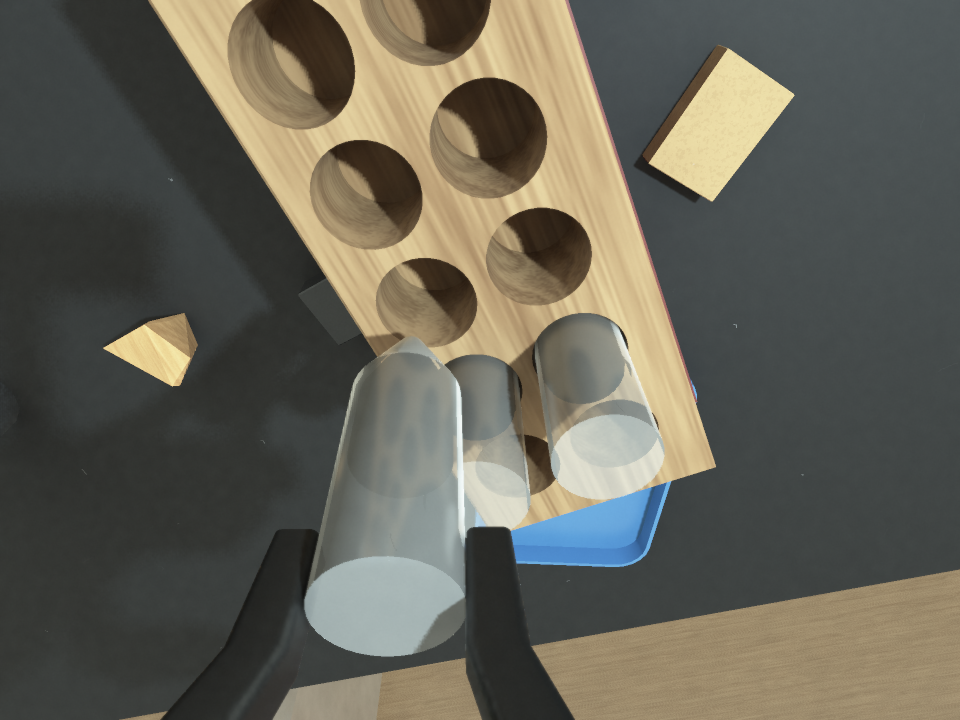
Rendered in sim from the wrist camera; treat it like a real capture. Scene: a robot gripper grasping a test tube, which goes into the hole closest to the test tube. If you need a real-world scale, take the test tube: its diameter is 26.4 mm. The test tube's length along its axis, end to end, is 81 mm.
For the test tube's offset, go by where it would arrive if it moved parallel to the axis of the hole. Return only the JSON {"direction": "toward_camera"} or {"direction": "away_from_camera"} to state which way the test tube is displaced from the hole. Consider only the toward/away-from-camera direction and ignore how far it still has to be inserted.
{"direction": "away_from_camera"}
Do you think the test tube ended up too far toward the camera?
No
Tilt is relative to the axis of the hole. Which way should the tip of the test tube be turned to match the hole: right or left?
Right
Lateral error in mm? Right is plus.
-2 mm
